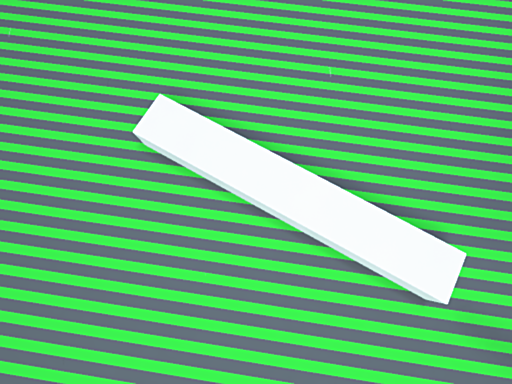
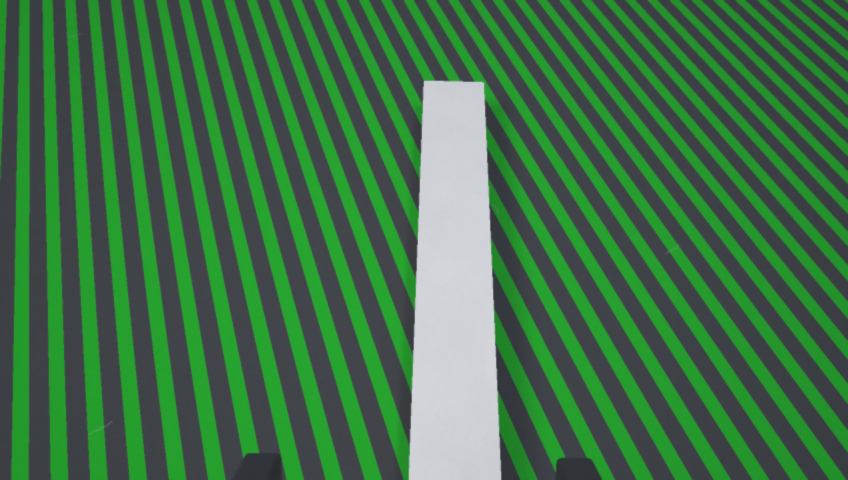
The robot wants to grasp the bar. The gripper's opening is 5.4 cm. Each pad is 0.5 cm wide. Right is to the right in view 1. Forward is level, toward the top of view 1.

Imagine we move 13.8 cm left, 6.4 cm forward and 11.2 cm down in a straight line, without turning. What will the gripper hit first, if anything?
The bar
